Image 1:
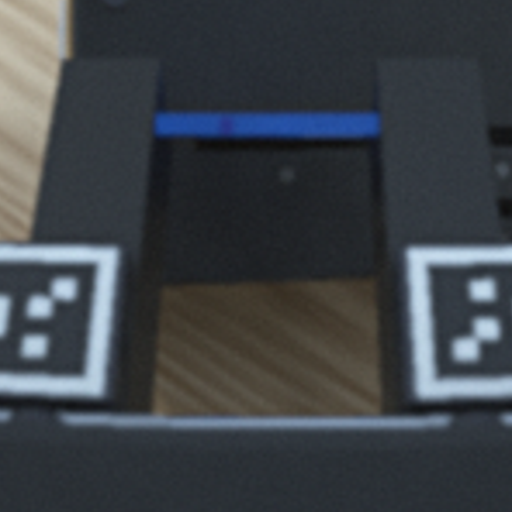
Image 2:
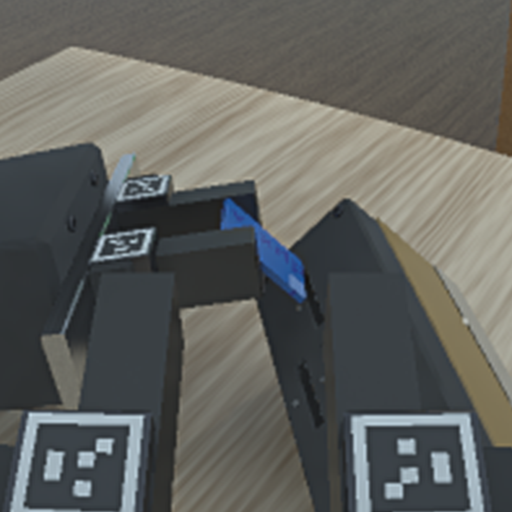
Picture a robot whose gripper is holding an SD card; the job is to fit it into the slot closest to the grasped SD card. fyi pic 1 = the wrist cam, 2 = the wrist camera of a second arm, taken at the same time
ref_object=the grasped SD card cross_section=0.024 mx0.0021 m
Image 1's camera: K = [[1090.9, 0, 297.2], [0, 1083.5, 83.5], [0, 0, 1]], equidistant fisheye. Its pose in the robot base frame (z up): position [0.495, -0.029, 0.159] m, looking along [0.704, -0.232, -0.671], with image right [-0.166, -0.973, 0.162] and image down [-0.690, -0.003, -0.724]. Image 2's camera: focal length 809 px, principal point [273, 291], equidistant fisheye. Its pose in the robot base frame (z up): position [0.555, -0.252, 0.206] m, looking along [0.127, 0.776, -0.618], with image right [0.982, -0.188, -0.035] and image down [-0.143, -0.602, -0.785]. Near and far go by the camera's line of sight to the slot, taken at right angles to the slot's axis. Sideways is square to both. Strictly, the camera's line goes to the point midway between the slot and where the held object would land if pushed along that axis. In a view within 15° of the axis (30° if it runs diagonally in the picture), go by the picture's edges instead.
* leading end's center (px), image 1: [273, 129]
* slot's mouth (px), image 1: [285, 139]
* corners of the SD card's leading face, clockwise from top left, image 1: [185, 121], [362, 121], [362, 136], [185, 136]
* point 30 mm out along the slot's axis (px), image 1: [344, 135]
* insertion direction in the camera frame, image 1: [-0.23, 0.07, 0.97]
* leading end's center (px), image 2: [301, 281]
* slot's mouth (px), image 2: [310, 297]
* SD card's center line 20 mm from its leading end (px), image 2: [253, 241]
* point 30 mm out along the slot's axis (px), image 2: [241, 247]
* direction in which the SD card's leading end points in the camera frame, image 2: [0.72, 0.60, 0.34]
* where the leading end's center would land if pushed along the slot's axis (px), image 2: [311, 289]
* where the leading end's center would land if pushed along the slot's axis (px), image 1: [266, 129]
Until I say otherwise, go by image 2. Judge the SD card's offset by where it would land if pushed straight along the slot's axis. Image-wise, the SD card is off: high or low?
High
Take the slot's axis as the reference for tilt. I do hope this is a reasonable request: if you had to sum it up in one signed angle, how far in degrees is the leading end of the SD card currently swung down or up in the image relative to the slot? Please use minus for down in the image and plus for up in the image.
-4°
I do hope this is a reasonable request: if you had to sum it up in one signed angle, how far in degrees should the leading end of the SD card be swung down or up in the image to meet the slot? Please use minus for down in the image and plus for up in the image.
+4°
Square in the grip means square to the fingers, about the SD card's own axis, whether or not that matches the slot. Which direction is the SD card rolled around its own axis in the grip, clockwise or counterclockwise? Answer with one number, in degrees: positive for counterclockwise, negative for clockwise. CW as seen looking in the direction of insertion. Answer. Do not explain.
0
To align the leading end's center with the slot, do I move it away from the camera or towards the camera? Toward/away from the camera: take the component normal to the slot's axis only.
towards
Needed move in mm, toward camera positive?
2.1 mm
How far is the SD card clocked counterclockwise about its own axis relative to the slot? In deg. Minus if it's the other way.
-1
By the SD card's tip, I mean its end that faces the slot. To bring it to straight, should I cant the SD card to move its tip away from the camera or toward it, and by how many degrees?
Tip away from the camera, 13°
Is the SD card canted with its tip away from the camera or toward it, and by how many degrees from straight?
Tip toward the camera, 13°
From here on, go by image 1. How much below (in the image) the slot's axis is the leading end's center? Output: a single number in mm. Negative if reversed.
-1.4
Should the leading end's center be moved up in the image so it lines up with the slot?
no
